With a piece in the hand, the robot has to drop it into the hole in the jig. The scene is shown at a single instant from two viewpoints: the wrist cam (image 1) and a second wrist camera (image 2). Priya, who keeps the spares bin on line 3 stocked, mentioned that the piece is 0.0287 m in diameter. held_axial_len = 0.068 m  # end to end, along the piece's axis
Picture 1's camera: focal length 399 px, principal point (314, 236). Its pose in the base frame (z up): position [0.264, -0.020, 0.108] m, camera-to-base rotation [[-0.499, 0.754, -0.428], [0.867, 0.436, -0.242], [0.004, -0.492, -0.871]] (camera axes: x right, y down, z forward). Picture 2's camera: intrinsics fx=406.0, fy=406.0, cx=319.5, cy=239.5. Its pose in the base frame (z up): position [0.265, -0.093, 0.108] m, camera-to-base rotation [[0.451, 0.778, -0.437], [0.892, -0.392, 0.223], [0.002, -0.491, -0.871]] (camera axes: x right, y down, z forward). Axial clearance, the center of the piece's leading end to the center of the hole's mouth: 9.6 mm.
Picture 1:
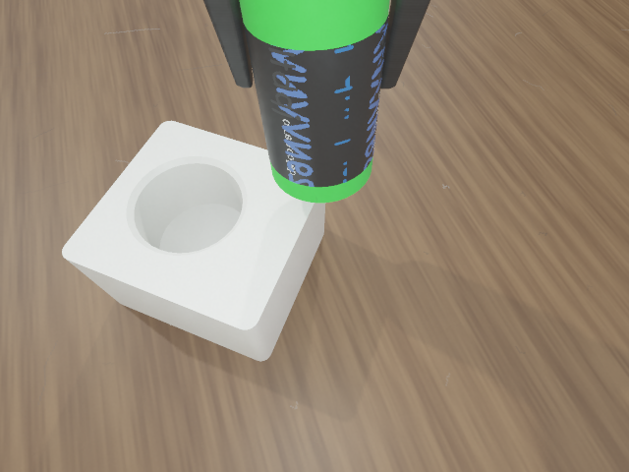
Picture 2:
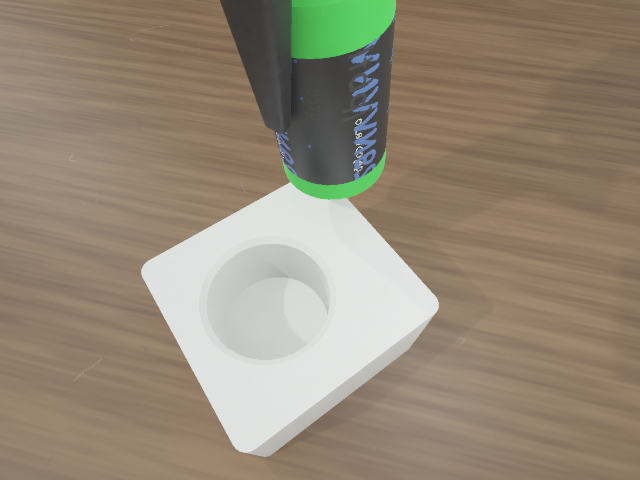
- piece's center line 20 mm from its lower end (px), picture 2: (329, 109)
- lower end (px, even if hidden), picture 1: (321, 168)

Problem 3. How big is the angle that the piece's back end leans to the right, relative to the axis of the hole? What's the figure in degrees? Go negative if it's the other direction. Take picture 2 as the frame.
-5

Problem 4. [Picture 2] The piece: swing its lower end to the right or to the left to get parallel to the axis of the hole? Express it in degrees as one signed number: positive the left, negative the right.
5
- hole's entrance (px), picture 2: (268, 295)
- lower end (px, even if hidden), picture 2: (334, 162)
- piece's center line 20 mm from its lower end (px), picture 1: (319, 112)
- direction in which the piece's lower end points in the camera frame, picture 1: [0.04, 0.56, 0.83]

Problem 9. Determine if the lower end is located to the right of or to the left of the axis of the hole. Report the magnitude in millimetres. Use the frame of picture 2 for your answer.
20.7 mm right

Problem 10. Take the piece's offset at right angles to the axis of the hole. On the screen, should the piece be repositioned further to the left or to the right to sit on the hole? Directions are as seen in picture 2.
It should be repositioned further to the left.

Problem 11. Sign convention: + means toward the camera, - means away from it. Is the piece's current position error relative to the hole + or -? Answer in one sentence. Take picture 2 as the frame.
The error is -.

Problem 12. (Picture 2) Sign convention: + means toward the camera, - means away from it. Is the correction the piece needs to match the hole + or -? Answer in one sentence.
The correction is +.

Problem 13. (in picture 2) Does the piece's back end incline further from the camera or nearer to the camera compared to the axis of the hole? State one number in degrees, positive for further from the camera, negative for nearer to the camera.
1
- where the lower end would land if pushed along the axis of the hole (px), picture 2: (333, 183)
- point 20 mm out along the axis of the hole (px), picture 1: (166, 158)
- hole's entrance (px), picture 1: (187, 202)
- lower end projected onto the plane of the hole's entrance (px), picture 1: (321, 188)
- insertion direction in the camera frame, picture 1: [0.00, 0.49, 0.87]

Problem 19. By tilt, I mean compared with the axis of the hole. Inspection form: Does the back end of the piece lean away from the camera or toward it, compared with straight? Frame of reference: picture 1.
The back end leans 5° away from the camera.

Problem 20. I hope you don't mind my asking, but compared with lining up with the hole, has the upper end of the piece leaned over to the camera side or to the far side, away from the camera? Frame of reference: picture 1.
Far side
